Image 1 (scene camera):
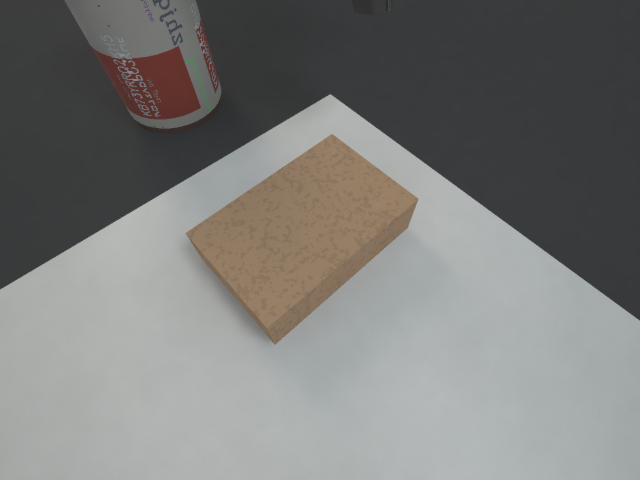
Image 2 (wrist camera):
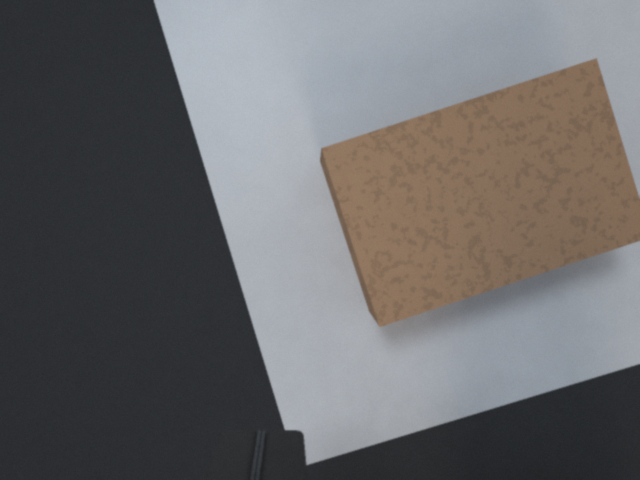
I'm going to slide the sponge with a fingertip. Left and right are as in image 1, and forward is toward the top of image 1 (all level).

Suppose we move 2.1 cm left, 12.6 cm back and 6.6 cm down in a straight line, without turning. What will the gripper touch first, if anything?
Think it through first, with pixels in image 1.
Path of the gripper's tip: [378, 9] to [339, 300]
Height above the table: 7.8 cm to 1.2 cm
After 10.4 cm, a finger hits the sponge at [340, 206].
Answer: The sponge
